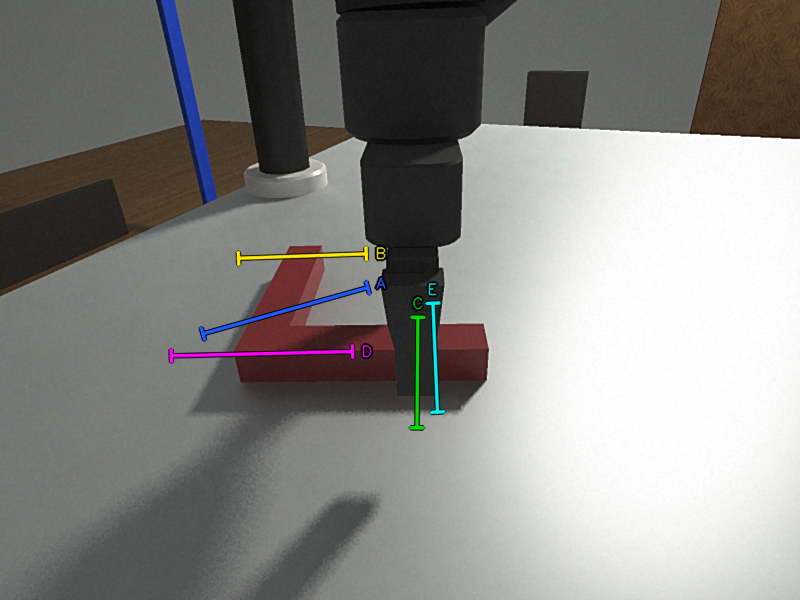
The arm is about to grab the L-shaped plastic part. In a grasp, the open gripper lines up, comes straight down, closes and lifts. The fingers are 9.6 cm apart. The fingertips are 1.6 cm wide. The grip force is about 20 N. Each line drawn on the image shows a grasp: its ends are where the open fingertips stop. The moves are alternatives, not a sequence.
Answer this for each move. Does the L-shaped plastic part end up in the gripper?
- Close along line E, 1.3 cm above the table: Yes
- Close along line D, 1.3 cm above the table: No
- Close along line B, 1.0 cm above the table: Yes
